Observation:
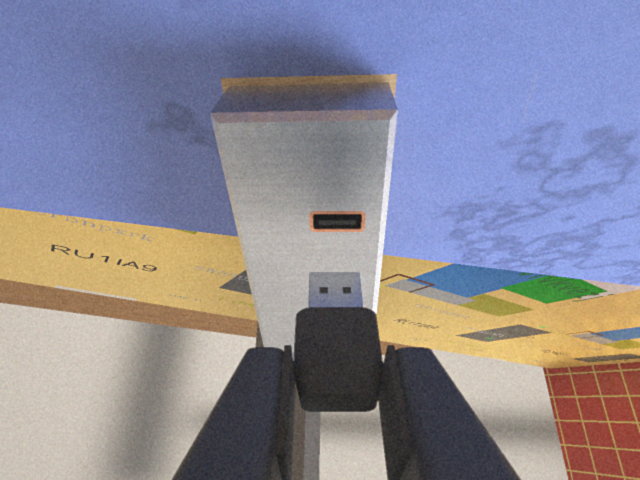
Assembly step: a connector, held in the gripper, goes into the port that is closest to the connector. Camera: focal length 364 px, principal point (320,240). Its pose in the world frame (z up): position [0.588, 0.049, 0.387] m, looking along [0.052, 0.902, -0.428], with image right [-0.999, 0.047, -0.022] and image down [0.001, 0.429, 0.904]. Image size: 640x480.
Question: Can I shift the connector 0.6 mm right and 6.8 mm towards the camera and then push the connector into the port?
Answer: Not yet. Tilt the connector's tail end 2.2 degrees left and 2.6 degrees towards the camera, pivoting on its tip. Then make that move, and slide it straight in.
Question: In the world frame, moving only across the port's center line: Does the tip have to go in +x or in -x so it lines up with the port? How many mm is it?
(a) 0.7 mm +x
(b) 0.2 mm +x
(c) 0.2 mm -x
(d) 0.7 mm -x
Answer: d
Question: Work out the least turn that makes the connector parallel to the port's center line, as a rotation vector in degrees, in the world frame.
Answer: [3, 2, 1]
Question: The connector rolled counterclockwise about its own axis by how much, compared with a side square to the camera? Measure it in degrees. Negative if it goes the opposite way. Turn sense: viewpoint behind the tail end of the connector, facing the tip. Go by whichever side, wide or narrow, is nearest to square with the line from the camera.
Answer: -3.0
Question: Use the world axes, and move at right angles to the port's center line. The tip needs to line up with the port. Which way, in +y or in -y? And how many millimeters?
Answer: -y, 6.2 mm
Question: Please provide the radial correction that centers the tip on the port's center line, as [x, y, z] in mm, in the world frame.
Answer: [-0.7, -6.2, -2.8]
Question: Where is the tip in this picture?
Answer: (334,277)
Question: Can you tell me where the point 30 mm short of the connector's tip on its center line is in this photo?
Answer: (339,402)
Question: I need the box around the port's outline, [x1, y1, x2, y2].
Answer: [312, 213, 362, 229]
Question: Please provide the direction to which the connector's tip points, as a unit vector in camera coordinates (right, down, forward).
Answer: [0.00, -0.68, 0.73]
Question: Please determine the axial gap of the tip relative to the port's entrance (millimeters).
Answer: 13.3 mm
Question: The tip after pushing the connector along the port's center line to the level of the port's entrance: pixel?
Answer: (334,242)
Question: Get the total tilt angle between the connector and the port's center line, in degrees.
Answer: 3.4 degrees
